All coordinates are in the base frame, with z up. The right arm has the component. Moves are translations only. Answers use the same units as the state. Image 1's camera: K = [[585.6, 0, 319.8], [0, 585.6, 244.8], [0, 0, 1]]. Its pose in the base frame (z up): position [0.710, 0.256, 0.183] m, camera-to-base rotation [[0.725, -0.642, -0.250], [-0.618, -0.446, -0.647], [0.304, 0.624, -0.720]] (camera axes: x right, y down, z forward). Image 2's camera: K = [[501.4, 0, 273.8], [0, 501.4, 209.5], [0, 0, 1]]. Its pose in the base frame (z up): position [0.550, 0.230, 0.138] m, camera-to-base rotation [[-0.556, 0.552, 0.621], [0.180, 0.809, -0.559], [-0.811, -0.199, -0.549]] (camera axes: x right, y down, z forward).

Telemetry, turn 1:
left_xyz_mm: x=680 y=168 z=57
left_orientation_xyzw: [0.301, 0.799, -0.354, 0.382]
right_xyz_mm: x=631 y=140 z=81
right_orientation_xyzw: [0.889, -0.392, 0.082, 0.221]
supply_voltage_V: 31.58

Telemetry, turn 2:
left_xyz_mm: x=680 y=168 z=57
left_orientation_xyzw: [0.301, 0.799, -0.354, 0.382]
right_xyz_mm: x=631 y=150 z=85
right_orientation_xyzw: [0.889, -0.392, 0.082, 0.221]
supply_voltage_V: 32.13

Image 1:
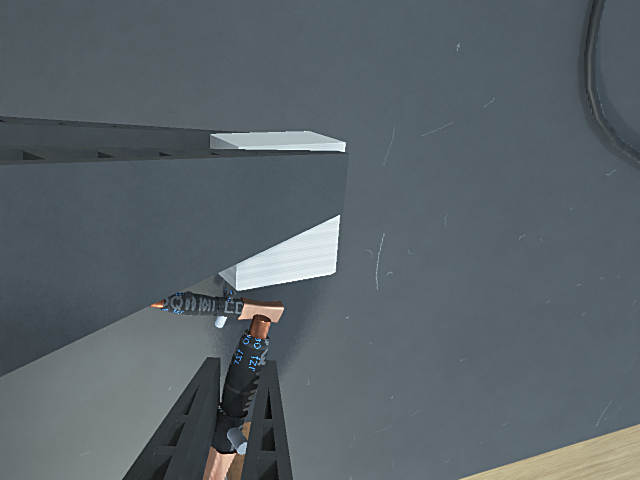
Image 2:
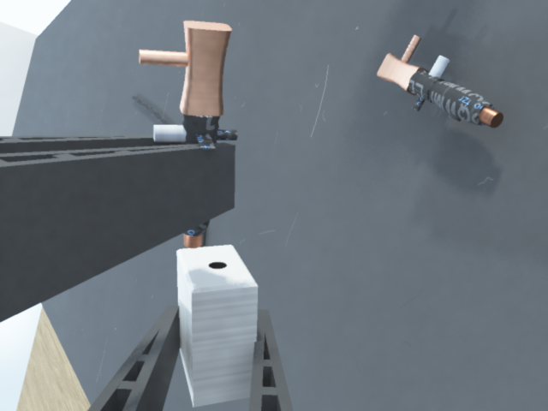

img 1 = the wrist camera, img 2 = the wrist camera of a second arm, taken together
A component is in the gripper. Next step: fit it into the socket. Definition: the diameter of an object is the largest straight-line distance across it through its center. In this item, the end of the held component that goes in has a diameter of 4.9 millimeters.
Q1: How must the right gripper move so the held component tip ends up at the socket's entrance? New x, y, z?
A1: x=638 y=151 z=74

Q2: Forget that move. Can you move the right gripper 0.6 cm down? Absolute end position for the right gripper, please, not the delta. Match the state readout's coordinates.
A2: x=631 y=150 z=79

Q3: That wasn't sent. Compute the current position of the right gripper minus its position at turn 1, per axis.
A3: x=0 y=10 z=4
